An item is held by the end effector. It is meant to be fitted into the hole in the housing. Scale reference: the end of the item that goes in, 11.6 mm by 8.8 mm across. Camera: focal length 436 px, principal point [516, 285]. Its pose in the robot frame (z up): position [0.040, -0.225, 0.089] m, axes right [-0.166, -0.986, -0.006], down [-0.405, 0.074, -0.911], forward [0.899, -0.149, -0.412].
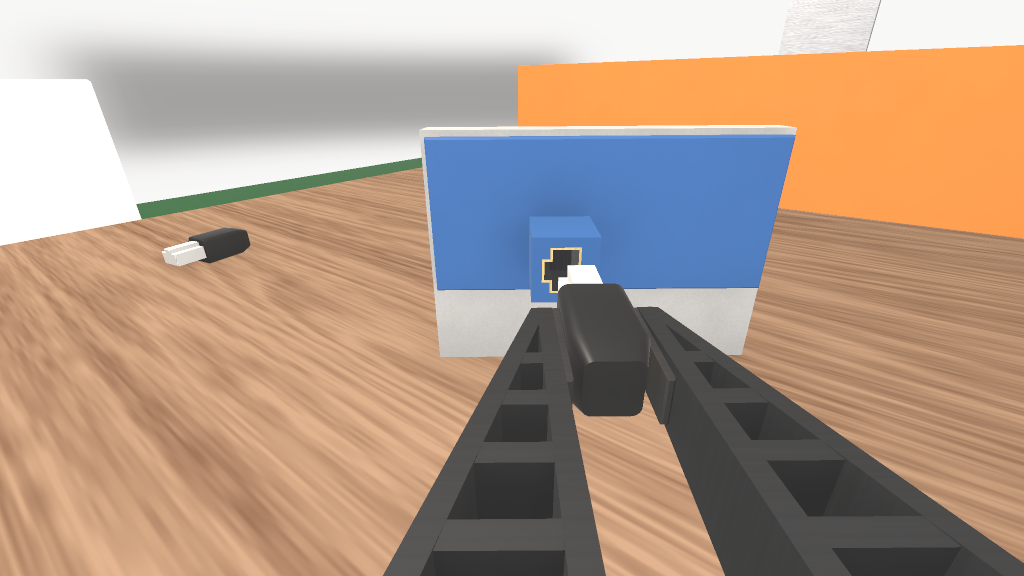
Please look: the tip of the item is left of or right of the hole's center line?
right
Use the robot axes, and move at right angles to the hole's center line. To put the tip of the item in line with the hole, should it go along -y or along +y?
+y
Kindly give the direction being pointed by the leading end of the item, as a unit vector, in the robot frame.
[0.99, -0.16, 0.00]
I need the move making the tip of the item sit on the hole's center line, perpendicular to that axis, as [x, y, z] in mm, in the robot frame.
[0.4, 2.5, 0.0]
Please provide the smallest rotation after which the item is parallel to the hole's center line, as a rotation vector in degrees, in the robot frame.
[0, 0, 0]
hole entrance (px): [565, 270]
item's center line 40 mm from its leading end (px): [612, 384]
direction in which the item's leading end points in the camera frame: [0.00, -0.41, 0.91]
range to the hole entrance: 12.0 cm
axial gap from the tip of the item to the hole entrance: 10 mm
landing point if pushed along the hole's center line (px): [574, 270]
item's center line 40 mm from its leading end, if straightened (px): [612, 384]
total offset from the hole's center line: 3 mm
